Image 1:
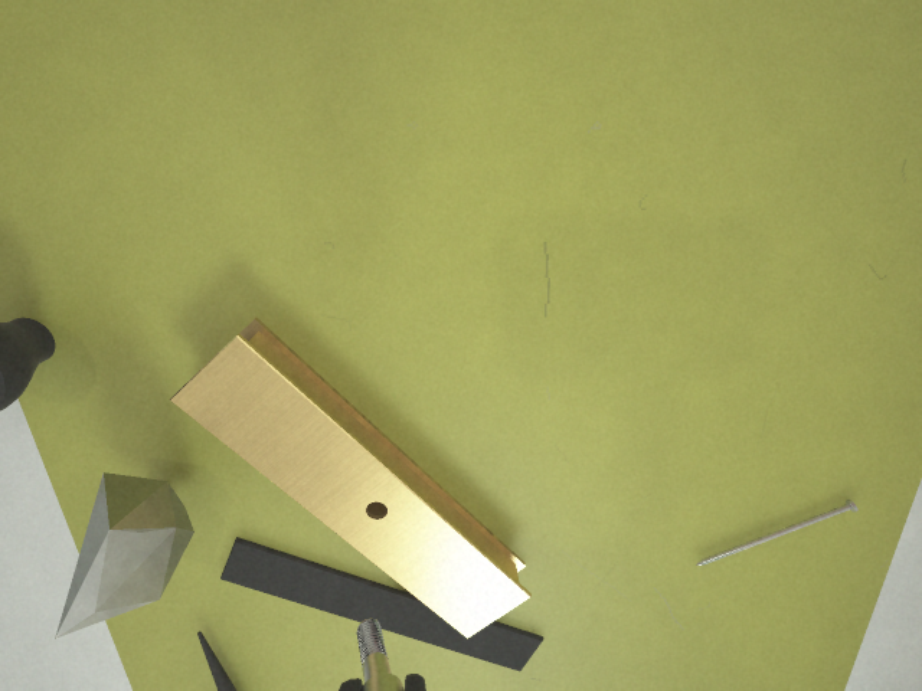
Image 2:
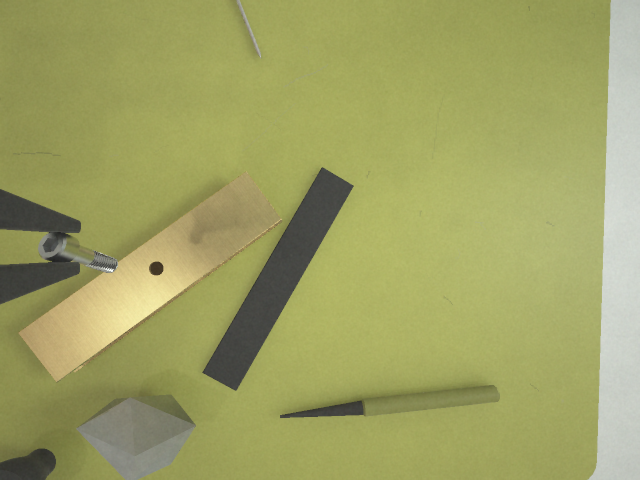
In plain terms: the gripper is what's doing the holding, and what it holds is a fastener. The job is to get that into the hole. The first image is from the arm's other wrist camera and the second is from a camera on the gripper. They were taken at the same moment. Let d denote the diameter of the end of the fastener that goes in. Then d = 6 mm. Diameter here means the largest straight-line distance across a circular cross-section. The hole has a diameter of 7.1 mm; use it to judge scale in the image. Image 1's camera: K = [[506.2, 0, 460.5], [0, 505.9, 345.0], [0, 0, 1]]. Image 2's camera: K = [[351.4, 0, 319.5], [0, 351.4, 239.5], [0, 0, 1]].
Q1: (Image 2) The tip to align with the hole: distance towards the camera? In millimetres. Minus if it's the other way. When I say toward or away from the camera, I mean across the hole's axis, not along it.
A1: -0.5

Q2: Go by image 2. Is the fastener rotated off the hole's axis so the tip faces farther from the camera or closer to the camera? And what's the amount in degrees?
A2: Closer, 10°

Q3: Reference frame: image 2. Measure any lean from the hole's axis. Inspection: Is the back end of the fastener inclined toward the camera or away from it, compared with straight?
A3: The back end is inclined 10° away from the camera.

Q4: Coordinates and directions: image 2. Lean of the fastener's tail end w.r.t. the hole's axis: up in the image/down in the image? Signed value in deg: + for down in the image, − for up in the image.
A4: -18

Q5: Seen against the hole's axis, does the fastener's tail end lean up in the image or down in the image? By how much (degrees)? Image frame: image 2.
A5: Up, 18°
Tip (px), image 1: (368, 629)
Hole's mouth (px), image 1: (376, 510)
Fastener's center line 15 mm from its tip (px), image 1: (377, 674)
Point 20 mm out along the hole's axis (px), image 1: (368, 557)
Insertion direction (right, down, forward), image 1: [-0.03, -0.37, 0.93]
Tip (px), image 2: (111, 265)
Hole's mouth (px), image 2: (156, 268)
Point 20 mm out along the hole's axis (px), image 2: (138, 271)
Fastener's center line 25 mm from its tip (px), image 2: (54, 245)
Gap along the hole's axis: 43.8 mm
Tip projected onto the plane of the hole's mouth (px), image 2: (156, 261)
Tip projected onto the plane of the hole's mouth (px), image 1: (387, 510)
